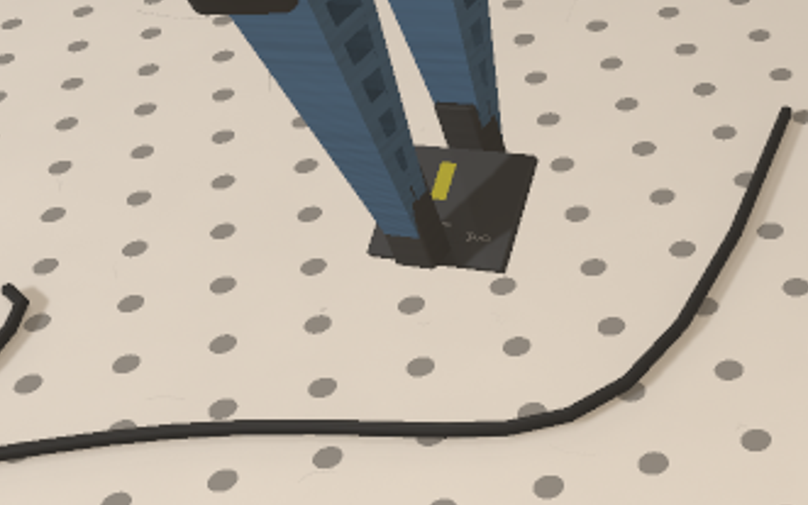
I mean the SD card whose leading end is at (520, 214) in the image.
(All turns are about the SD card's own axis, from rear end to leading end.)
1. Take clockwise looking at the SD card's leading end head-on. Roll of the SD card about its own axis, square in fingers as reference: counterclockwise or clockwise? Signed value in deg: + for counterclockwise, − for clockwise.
32
